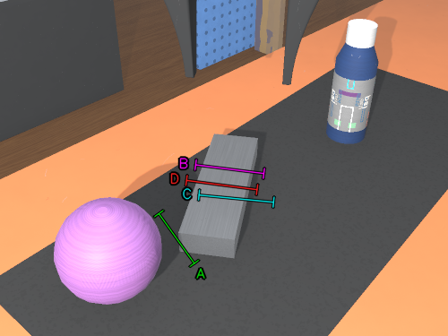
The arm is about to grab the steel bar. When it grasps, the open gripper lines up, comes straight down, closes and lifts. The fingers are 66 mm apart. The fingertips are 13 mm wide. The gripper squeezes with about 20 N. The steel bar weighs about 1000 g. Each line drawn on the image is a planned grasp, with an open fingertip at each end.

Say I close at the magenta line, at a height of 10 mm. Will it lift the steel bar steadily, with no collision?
No
